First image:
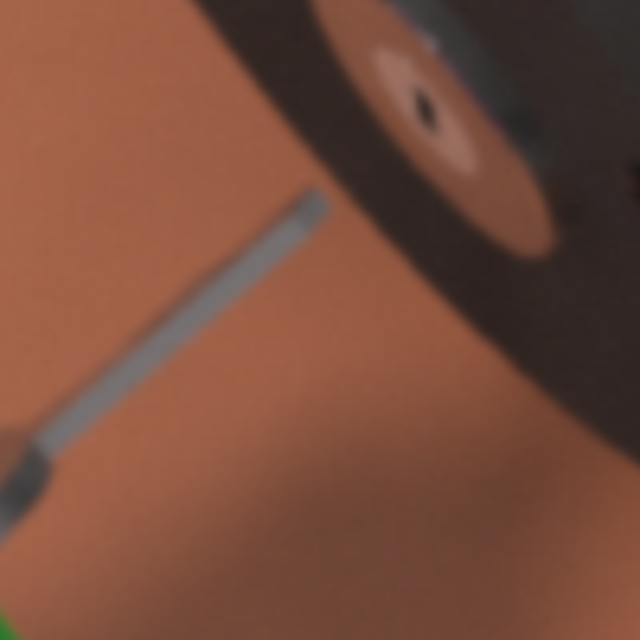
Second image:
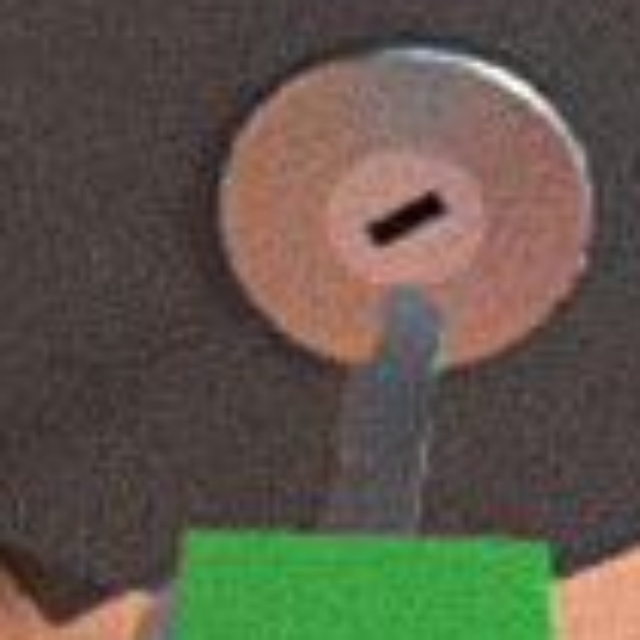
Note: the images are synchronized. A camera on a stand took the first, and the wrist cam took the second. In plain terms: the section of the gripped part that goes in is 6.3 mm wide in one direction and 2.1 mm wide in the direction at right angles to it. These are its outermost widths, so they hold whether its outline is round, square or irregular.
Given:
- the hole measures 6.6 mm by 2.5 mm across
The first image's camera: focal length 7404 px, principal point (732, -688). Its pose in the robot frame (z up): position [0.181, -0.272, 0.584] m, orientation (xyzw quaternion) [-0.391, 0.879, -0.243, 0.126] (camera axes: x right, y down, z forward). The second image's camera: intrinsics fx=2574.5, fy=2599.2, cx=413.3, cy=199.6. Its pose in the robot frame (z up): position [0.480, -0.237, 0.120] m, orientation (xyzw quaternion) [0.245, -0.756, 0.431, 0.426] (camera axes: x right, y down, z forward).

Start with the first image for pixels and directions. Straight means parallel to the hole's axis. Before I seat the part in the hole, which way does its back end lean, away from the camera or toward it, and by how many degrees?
Away from the camera, by 6 degrees.
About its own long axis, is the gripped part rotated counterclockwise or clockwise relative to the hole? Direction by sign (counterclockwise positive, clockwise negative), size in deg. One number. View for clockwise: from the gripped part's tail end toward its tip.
-33
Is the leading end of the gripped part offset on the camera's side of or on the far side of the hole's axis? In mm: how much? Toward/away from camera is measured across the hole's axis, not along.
0.0 mm
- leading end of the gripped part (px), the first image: (322, 196)
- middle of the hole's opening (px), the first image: (426, 112)
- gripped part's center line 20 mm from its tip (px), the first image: (123, 368)
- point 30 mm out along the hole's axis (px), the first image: (125, 354)
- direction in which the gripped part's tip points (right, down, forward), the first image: [0.74, -0.63, 0.23]
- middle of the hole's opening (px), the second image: (405, 219)
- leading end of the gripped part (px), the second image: (404, 294)
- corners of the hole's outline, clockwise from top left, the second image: (360, 226), (434, 188), (451, 212), (377, 250)
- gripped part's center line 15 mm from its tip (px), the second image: (382, 423)
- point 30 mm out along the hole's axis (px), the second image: (403, 453)
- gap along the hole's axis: 10.5 mm
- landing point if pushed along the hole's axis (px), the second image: (405, 219)
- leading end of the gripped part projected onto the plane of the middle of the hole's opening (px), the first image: (426, 112)
